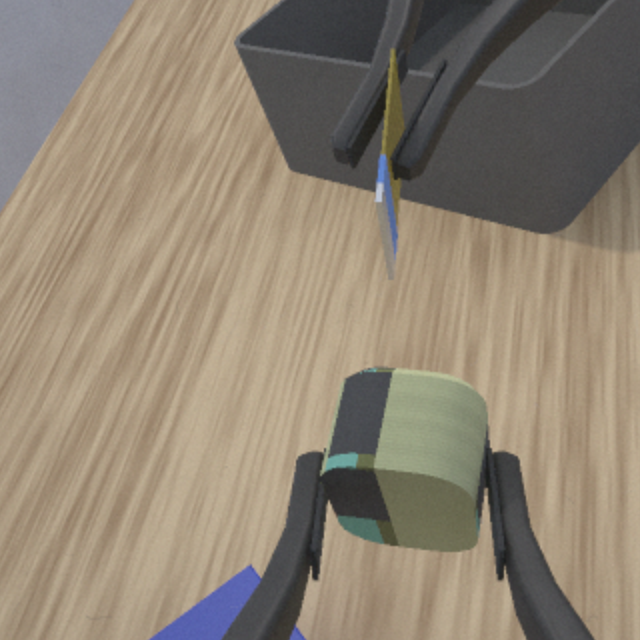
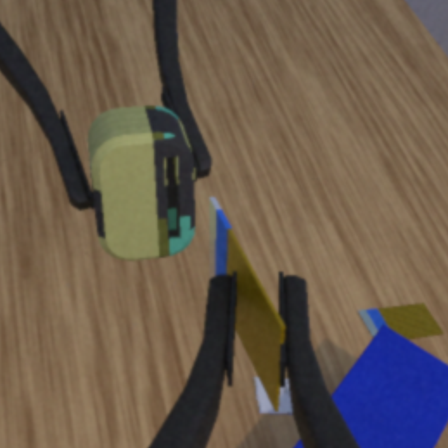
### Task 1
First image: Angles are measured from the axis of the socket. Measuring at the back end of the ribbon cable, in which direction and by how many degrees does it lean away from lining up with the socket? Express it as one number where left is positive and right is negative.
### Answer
+6°
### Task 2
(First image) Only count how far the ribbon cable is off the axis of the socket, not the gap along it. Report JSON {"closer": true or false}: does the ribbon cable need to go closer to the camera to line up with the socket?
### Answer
{"closer": false}
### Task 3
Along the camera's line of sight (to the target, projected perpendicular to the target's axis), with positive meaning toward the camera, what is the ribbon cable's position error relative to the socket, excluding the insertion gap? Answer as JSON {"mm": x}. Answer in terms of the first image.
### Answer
{"mm": 4.9}
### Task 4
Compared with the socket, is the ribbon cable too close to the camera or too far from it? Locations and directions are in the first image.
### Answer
Too close
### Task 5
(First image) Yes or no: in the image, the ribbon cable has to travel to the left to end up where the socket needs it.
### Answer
No
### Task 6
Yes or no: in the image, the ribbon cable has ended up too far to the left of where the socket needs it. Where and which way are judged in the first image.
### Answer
Yes
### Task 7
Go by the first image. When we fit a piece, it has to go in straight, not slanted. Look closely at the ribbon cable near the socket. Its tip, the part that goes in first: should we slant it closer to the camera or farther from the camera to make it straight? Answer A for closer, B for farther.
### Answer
B
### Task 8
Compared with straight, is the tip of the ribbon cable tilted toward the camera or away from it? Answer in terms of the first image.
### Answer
The tip is tilted 7° toward the camera.
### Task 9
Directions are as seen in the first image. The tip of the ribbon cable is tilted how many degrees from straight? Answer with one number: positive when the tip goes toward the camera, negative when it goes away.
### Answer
+7°
